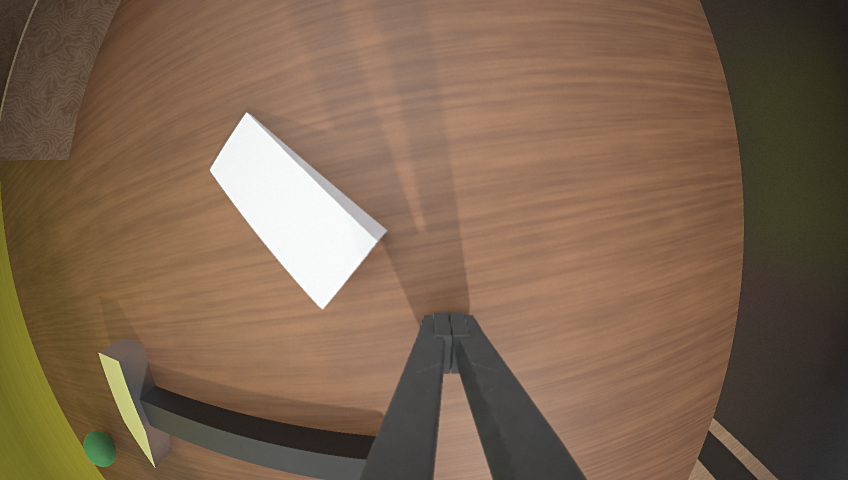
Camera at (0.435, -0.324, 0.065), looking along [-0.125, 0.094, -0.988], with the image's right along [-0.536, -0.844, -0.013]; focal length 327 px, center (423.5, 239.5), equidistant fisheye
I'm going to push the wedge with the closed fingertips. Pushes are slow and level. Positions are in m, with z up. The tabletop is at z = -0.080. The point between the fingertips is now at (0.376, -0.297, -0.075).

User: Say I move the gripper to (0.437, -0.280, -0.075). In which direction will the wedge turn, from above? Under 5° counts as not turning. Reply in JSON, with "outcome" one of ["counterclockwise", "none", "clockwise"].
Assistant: {"outcome": "none"}
